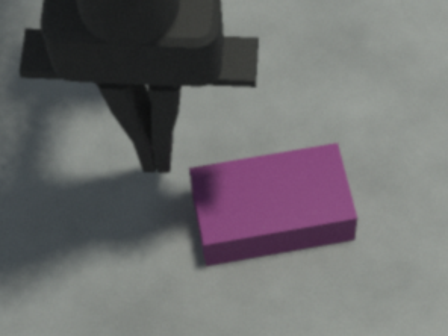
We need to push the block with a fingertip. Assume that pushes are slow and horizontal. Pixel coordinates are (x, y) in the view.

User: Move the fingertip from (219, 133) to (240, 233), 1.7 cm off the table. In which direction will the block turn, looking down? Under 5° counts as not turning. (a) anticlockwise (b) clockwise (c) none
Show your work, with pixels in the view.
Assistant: In the view, it goes mostly down.
The center of mass is at (272, 204). Projected to the push's height, it's at (272, 199).
The push's line passes left of the center of mass.
Pushing down, left of the center of mass, turns it counterclockwise.
Answer: a
